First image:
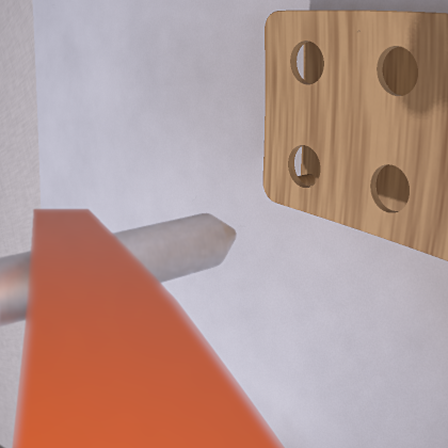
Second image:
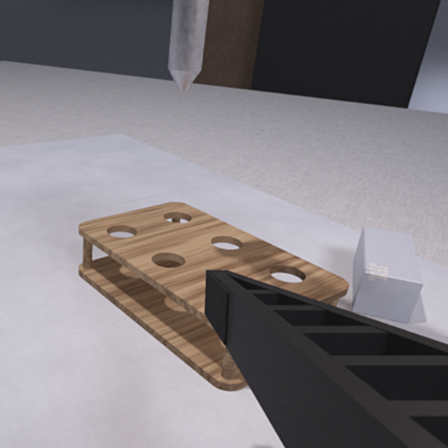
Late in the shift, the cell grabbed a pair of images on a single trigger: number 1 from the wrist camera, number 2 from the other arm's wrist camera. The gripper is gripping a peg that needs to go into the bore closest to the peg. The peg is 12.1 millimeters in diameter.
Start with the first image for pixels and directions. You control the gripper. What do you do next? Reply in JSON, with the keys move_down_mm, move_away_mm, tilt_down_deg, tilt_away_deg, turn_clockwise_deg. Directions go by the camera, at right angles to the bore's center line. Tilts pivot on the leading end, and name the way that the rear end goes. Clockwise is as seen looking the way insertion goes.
{"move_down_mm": -0.9, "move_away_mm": -0.5, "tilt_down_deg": 0, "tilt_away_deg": 0, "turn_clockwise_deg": 0}
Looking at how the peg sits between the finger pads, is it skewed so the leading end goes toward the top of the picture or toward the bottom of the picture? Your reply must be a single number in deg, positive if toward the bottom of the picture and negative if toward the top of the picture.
0
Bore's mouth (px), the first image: [389, 188]
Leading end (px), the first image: [231, 234]
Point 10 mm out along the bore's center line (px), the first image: [373, 193]
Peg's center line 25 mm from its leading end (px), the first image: [144, 256]
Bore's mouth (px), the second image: [168, 260]
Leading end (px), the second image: [182, 89]
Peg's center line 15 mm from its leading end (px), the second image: [186, 45]
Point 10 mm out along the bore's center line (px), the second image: [170, 239]
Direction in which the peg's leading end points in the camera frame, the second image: [-0.03, 0.87, 0.49]
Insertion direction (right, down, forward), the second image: [-0.03, 0.87, 0.49]
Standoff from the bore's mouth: 72 mm
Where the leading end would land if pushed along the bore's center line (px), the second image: [166, 260]
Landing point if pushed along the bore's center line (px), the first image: [389, 191]
